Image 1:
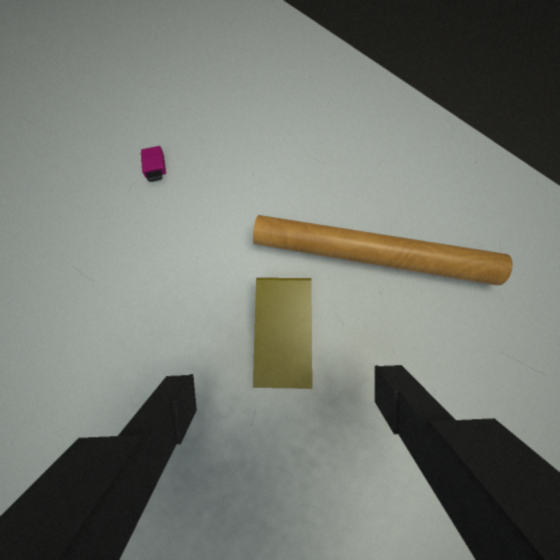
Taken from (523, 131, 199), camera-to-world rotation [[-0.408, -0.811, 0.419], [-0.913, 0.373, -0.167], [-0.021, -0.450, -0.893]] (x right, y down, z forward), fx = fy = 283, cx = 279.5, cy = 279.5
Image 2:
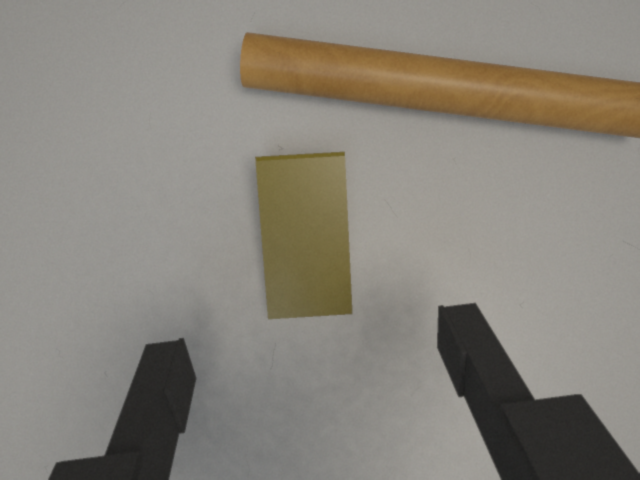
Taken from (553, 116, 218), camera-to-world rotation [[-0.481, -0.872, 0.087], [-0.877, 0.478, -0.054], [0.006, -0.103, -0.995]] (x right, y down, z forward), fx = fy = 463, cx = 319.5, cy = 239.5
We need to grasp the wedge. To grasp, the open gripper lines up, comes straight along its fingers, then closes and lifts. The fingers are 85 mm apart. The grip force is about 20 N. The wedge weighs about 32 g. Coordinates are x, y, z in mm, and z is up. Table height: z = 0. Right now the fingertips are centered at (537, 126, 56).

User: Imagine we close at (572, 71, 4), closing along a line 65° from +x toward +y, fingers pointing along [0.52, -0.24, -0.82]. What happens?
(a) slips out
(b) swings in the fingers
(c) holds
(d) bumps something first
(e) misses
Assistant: d
